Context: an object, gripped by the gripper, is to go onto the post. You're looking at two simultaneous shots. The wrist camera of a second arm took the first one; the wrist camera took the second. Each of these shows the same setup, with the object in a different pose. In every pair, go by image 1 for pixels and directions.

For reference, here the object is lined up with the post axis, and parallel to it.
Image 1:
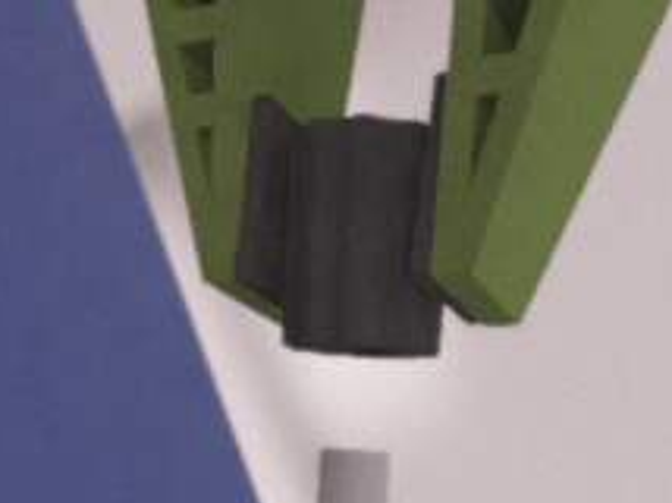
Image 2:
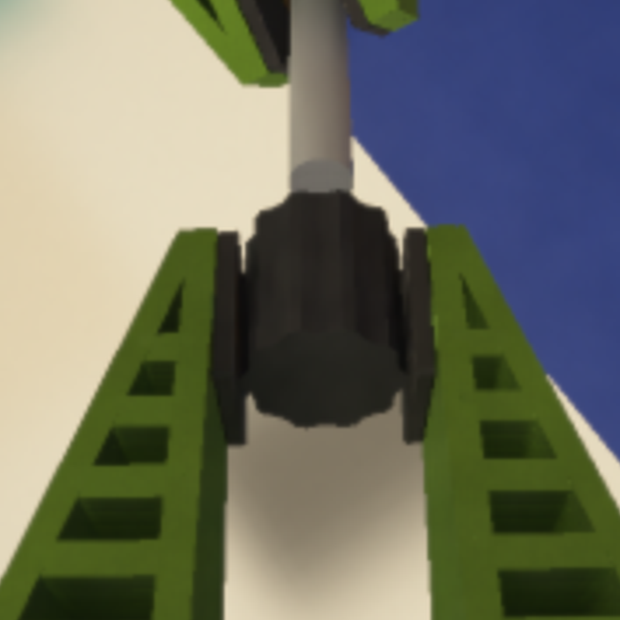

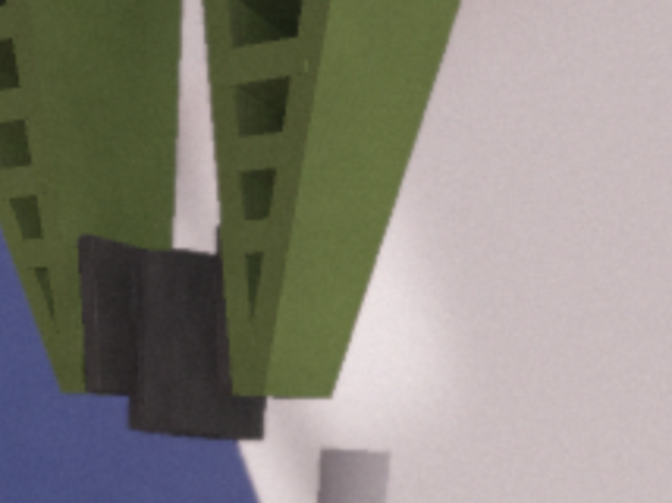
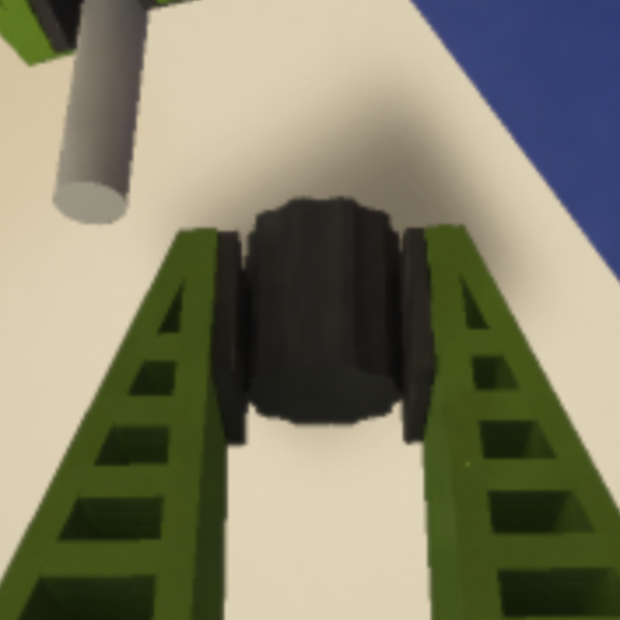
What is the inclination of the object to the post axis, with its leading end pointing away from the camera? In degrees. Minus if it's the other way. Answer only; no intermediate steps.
-3

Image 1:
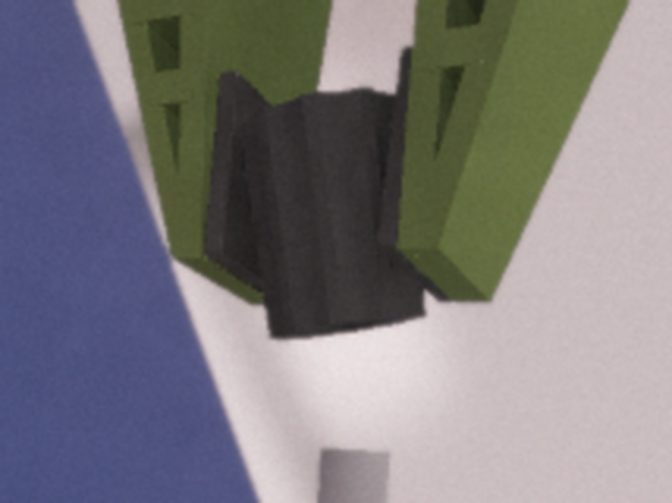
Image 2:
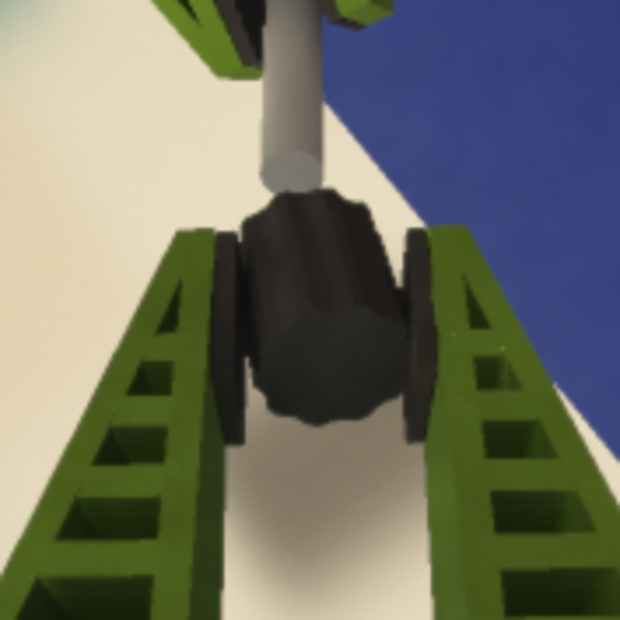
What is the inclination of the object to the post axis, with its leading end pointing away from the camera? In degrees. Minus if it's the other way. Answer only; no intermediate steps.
2

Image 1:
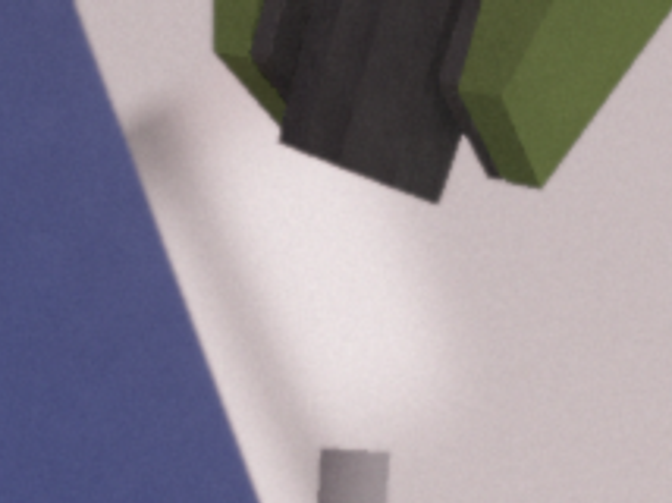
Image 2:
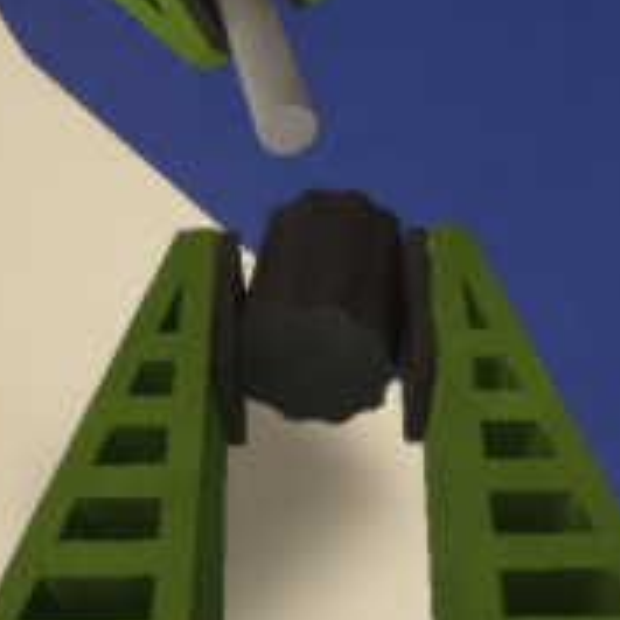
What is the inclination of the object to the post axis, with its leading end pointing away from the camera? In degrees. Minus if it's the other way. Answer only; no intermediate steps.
14

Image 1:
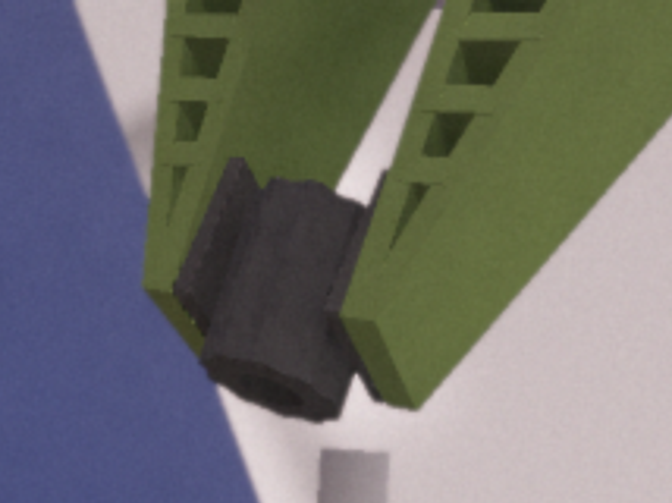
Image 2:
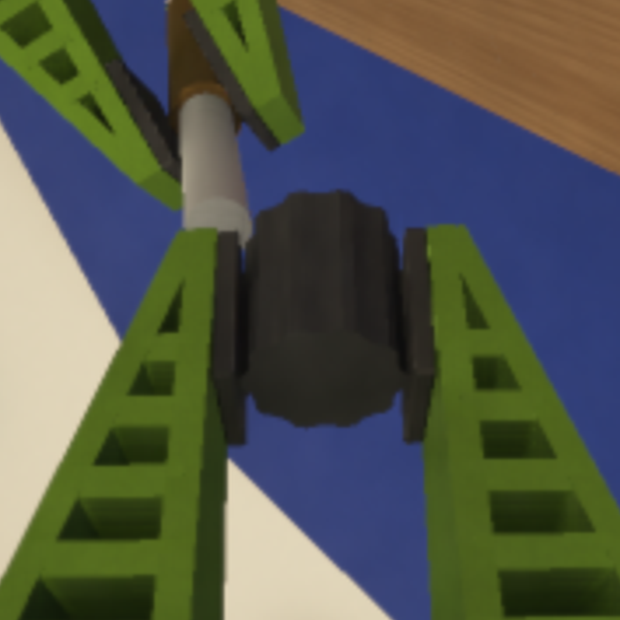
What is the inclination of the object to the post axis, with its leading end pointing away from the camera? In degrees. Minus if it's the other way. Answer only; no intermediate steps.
-15

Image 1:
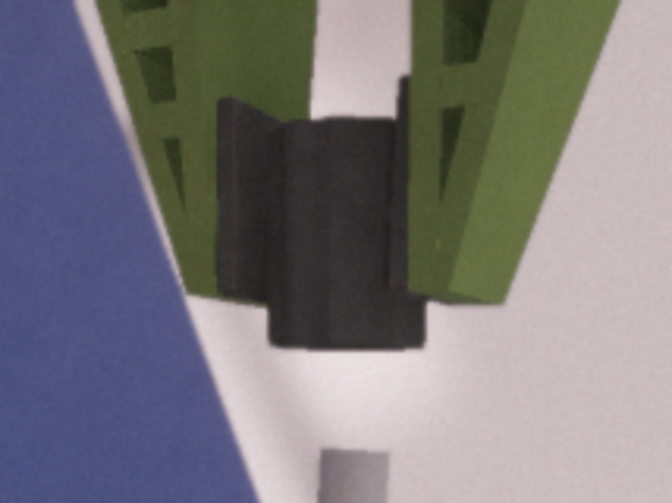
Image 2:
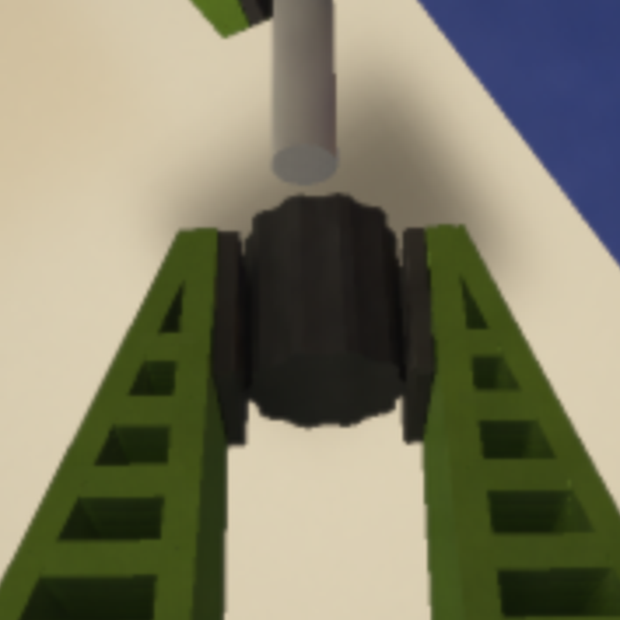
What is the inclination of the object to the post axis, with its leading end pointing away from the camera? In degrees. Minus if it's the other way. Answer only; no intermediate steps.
2
